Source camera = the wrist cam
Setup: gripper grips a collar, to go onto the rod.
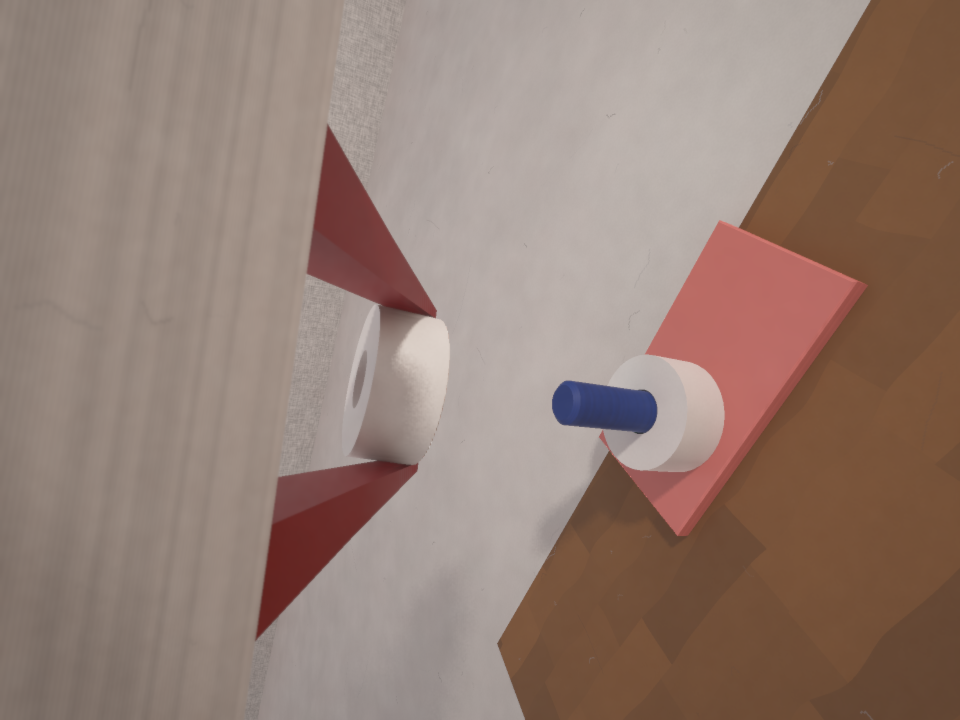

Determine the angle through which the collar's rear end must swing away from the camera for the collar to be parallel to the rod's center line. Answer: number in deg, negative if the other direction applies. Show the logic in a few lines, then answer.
If it were straight, the collar would be seen about 69° from end-on
It's seen about 75° from end-on
Its rear end leans 75 - 69 = 6° away from the camera, so its leading end points toward the camera
Answer: -6

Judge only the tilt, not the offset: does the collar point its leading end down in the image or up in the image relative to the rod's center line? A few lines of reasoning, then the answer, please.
Leading end at (424, 391)
10 mm back along its center line: (389, 384)
If it were straight, that would be at (389, 387)
The difference has a component of 2.5 px up in the image
At about 3.72 px/mm, that's 2.5 / 3.72 = 0.7 mm
Its rear end leans asin(0.7 / 10) = 4° that way, so its leading end points down in the image
Answer: down

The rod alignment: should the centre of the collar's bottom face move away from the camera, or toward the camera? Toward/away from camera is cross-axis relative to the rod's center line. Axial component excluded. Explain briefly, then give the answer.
Leading end at (424, 391), rod at (562, 402)
Gap along the axis ≈ 48.5 mm
Pushed straight on, it lands at (565, 407)
Its miss has a component of 3.6 px toward the camera
Scale that way ≈ 1.88 px/mm
Offset = 3.6 / 1.88 = 1.9 mm
Answer: away
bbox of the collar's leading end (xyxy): [402, 319, 450, 464]
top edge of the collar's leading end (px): (437, 319)
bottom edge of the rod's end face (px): (560, 419)
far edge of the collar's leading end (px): (407, 389)
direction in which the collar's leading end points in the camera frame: [0.91, 0.20, 0.35]
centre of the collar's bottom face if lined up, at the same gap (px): (422, 385)
